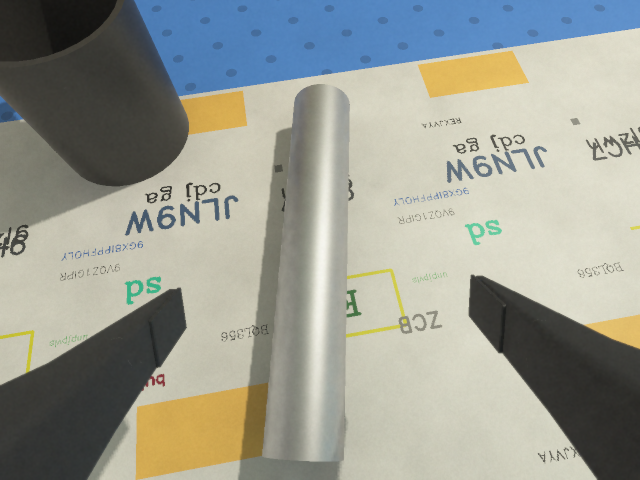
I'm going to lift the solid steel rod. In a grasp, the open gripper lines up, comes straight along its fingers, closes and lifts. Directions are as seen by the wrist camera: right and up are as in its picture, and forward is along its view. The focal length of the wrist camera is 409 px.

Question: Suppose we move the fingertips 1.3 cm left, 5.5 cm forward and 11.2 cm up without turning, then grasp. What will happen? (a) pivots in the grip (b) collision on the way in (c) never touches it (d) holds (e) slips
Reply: c

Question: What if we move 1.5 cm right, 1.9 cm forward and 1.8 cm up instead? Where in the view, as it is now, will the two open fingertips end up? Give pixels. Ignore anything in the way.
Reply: [237, 254] and [488, 243]

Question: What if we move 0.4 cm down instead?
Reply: [184, 320] and [469, 307]

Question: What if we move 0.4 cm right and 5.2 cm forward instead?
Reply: [228, 289] and [437, 280]

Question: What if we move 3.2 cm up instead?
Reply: [184, 216] and [469, 203]

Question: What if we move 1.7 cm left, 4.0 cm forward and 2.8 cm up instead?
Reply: [175, 231] and [397, 221]

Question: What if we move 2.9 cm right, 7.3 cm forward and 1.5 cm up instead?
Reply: [283, 256] and [472, 248]

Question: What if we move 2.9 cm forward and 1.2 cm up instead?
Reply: [207, 267] and [443, 256]

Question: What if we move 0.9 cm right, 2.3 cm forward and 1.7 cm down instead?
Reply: [225, 340] and [470, 330]
